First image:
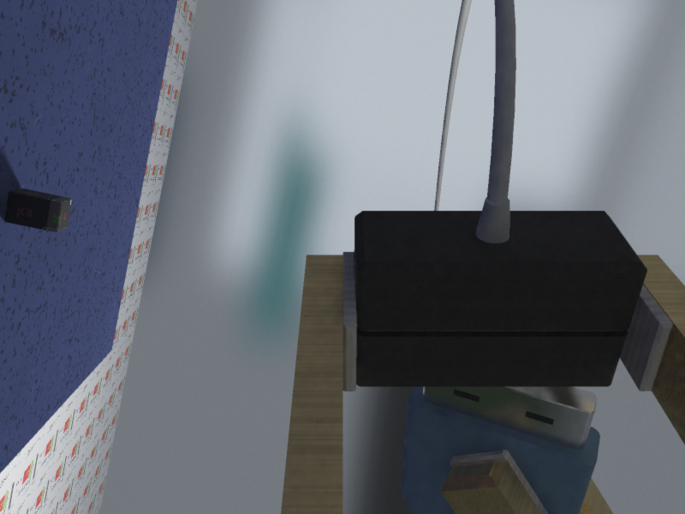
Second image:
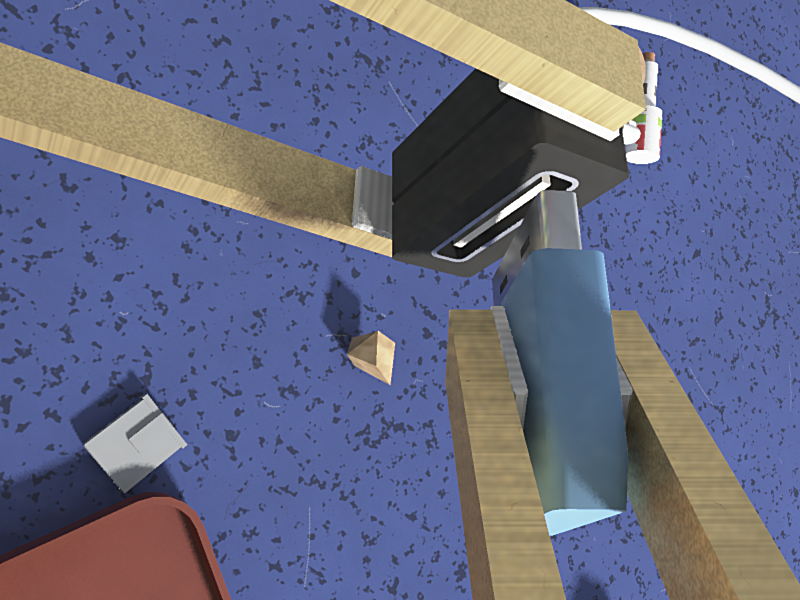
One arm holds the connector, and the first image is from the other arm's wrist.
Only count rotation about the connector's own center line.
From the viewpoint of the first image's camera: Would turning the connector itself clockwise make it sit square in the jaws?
yes
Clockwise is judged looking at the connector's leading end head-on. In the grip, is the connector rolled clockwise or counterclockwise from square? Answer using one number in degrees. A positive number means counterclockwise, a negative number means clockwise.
4
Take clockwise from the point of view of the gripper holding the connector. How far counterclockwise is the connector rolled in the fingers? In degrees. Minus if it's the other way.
-4
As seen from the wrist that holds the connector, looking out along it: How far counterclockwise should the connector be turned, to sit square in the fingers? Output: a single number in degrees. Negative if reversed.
4
